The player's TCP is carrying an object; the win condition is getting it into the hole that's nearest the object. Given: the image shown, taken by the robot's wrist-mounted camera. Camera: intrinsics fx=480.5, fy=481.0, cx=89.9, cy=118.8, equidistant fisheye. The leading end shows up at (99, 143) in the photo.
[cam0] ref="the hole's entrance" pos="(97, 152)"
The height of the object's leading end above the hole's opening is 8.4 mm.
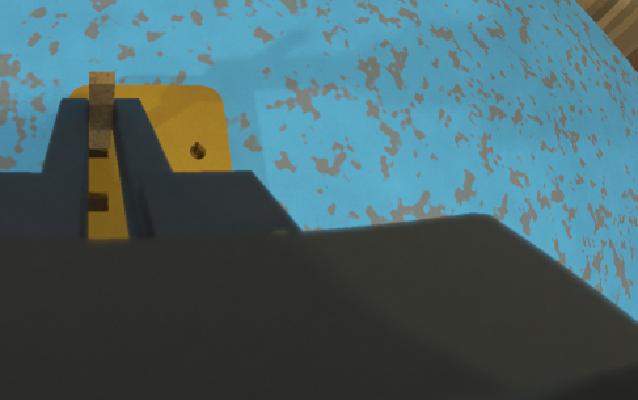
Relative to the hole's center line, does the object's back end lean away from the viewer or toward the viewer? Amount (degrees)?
0°

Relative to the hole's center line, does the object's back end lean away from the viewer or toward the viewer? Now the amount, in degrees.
0°

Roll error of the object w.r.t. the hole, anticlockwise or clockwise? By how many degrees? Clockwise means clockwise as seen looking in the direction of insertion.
0°

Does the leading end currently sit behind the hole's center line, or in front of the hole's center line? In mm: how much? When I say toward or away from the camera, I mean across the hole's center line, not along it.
0 mm

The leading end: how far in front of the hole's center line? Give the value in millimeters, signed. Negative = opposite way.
0

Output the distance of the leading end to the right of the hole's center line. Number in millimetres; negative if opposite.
1
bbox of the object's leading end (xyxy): [89, 138, 110, 148]
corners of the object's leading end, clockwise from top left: (89, 138), (109, 138), (110, 148), (89, 148)
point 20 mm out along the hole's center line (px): (98, 129)
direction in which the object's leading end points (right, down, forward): [0.01, 0.44, 0.90]
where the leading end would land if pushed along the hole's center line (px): (99, 152)
